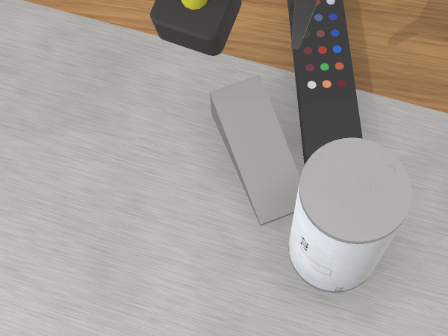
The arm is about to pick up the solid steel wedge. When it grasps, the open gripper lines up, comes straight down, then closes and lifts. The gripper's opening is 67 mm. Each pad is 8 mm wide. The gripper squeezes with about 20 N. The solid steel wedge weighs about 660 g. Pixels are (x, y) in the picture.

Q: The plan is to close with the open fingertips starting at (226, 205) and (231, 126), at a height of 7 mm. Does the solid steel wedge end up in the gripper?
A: No
